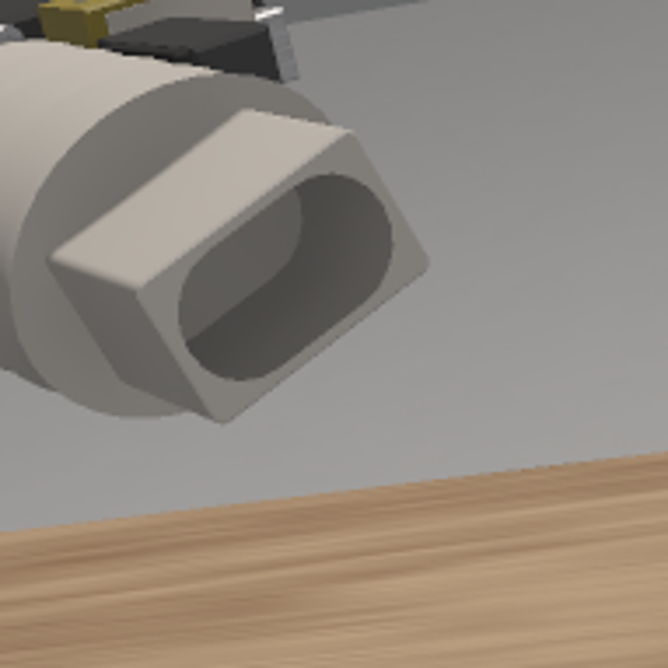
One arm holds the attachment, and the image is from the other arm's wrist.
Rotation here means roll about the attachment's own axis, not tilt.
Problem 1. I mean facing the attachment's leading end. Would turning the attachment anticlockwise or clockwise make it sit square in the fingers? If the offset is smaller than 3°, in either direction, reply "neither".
clockwise
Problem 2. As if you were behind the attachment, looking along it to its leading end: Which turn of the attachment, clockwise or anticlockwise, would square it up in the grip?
anticlockwise
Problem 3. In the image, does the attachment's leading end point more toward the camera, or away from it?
toward
